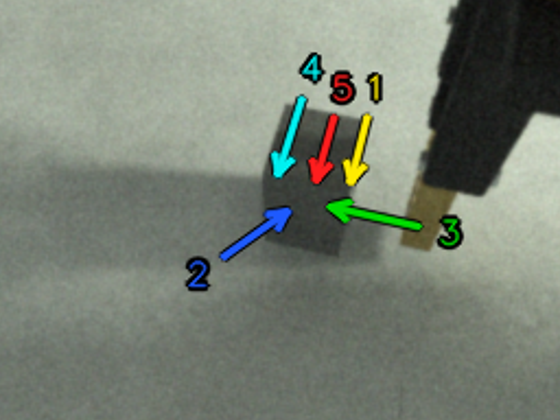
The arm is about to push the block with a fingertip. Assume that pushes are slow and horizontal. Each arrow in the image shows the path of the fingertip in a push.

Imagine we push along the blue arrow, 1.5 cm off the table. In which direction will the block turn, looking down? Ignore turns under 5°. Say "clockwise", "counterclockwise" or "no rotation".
clockwise
